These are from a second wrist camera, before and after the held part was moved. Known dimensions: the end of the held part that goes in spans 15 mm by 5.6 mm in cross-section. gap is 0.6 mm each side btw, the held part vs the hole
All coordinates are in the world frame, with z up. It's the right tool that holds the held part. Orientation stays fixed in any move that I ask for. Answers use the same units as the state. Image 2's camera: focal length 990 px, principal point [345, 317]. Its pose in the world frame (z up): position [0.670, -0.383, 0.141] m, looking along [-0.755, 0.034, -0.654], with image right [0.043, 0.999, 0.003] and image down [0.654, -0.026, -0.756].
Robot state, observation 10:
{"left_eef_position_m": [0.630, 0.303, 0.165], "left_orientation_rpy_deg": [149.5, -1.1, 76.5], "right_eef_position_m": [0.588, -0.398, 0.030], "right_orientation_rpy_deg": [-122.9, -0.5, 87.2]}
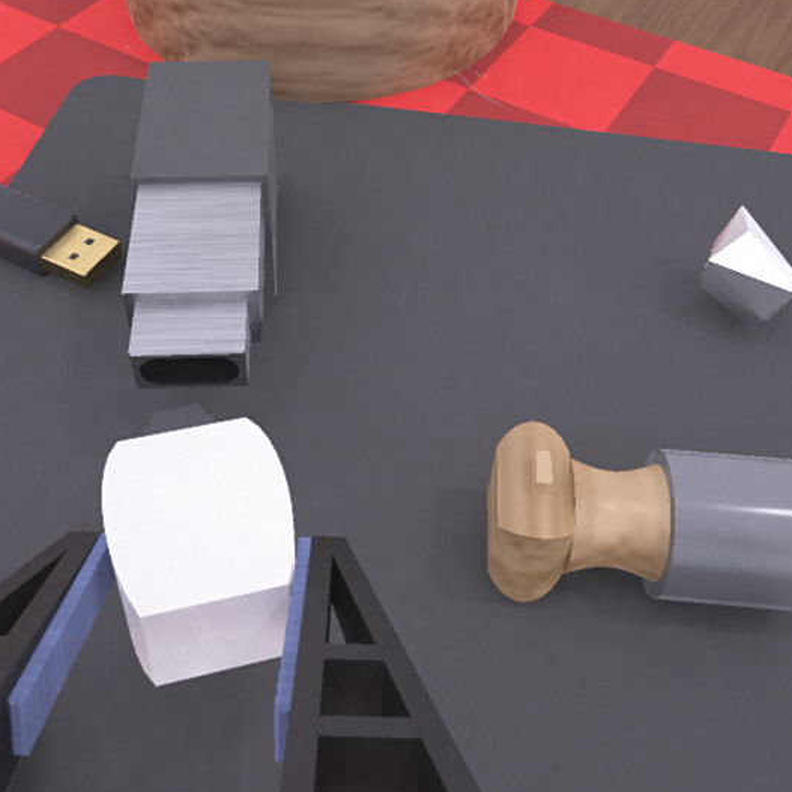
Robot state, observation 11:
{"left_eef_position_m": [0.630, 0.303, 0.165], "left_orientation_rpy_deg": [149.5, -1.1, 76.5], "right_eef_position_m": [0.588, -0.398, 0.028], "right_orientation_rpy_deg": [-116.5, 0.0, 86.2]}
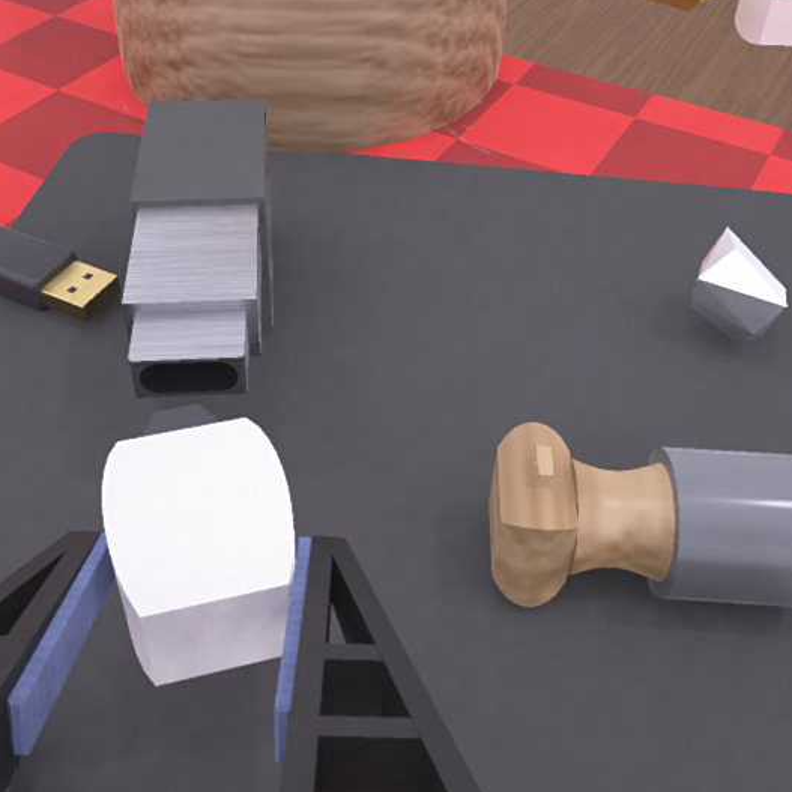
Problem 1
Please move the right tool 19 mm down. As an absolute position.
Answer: [0.588, -0.398, 0.009]

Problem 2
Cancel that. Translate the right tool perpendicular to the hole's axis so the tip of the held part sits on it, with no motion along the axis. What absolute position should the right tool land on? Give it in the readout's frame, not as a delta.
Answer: [0.588, -0.397, 0.025]
